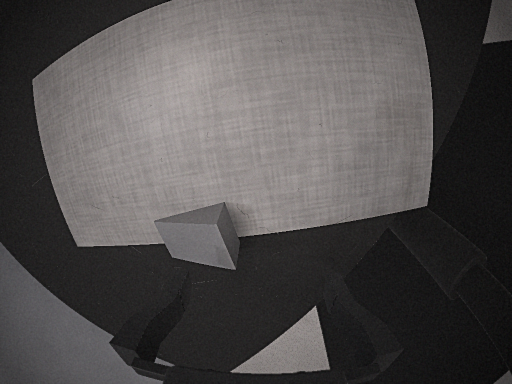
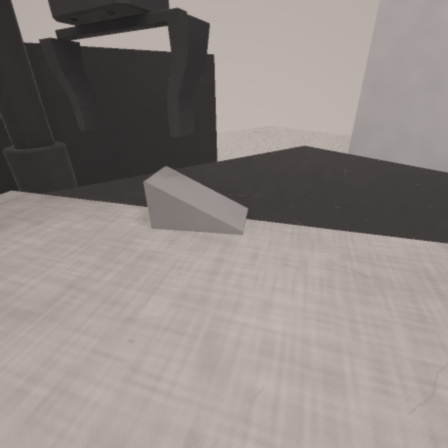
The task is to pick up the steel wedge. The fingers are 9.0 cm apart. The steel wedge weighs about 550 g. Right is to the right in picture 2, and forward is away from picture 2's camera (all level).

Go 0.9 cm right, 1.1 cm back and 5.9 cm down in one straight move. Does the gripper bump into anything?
Yes
